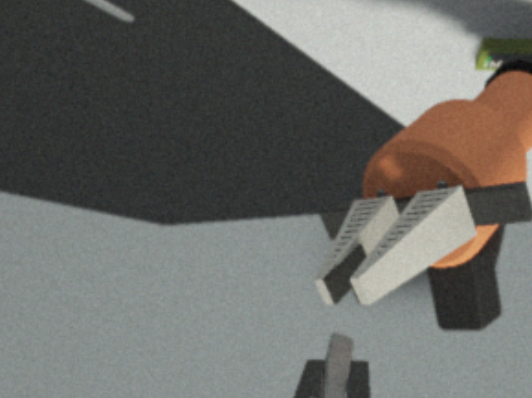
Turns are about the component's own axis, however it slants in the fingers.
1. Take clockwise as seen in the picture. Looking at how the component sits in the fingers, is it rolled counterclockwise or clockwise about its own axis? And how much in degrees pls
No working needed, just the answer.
Clockwise, 20°
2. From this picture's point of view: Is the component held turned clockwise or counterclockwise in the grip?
Clockwise
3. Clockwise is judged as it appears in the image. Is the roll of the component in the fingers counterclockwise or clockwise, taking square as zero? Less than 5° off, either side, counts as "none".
Clockwise
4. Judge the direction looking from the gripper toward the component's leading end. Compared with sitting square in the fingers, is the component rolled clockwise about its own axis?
Yes
